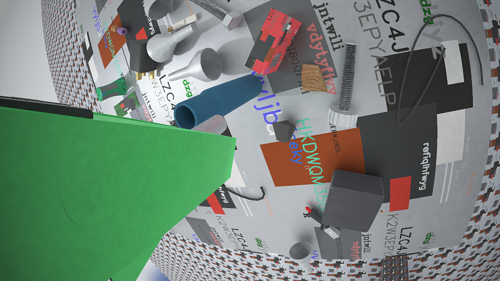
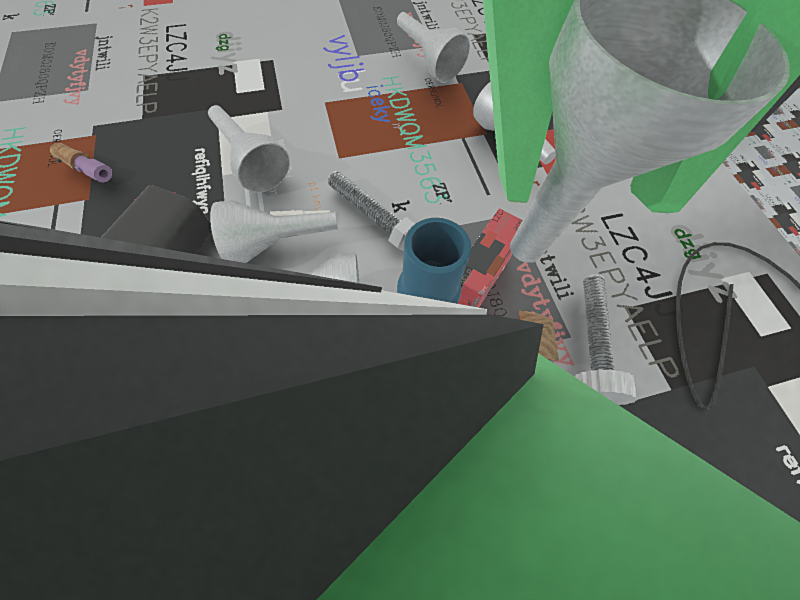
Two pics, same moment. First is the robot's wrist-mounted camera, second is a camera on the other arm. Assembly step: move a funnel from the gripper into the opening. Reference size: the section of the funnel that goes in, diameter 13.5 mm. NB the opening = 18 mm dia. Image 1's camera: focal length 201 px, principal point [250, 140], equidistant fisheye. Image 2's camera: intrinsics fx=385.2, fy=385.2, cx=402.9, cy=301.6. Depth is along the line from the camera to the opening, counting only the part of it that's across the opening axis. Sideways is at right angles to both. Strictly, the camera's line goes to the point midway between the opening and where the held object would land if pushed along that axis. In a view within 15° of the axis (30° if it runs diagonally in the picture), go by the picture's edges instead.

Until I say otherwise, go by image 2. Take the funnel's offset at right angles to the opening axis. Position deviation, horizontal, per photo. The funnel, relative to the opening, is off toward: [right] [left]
Right
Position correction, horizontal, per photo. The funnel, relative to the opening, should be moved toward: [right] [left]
Left
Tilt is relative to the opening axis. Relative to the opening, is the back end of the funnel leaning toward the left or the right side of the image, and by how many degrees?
Toward the right side, 3.9 degrees
